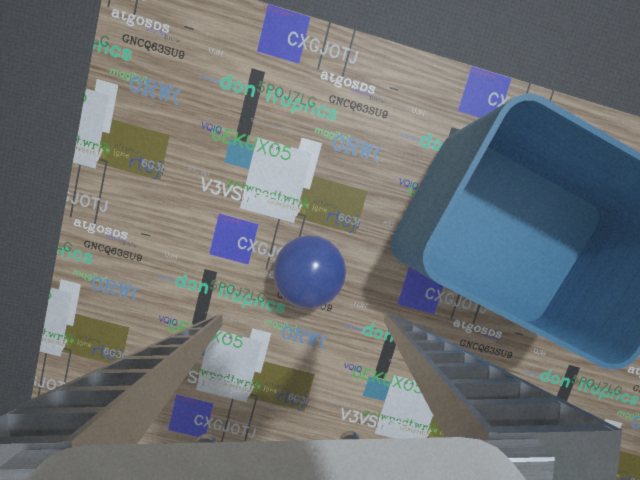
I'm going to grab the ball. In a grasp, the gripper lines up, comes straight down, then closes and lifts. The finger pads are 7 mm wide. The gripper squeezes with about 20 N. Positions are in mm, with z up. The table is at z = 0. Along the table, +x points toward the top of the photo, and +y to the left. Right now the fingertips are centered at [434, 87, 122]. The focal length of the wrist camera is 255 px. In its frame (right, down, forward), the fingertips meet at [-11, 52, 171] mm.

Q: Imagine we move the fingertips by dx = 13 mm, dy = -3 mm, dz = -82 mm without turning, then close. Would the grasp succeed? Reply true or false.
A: true
